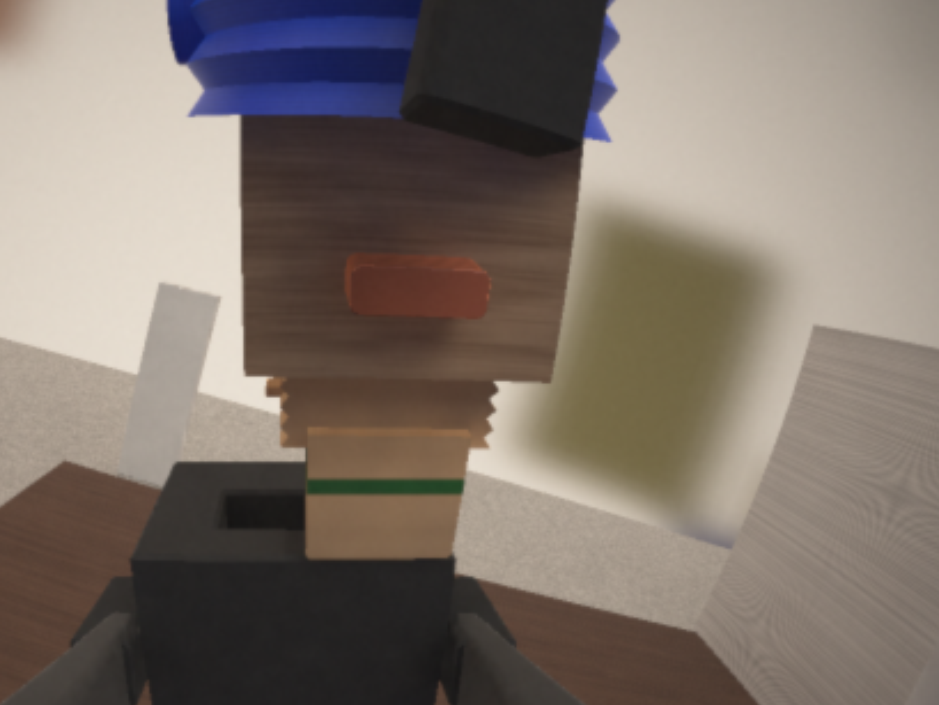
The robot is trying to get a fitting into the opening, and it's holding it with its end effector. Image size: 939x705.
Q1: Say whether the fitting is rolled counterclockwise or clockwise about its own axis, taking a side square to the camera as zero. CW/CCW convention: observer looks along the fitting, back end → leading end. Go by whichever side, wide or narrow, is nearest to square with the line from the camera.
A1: Counterclockwise
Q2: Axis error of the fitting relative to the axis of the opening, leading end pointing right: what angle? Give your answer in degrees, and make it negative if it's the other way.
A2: -1
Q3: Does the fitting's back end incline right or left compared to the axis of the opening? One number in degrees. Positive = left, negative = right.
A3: -1
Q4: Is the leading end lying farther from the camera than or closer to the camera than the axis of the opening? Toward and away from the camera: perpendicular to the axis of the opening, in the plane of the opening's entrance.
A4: Closer
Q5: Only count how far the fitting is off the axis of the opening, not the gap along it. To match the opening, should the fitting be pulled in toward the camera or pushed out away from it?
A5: Pushed out
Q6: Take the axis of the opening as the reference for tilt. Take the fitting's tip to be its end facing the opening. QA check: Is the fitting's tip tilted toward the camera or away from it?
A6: The tip is tilted 9° away from the camera.
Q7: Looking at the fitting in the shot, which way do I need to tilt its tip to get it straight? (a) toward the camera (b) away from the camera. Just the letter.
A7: a
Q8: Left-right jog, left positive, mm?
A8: 15 mm
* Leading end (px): (374, 531)
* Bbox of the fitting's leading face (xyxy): [307, 506, 446, 559]
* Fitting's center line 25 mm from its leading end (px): (386, 383)
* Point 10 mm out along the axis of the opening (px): (284, 453)
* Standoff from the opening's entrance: 0.1 cm
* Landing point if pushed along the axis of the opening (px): (374, 538)
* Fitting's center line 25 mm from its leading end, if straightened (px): (381, 374)
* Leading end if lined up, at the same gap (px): (284, 501)
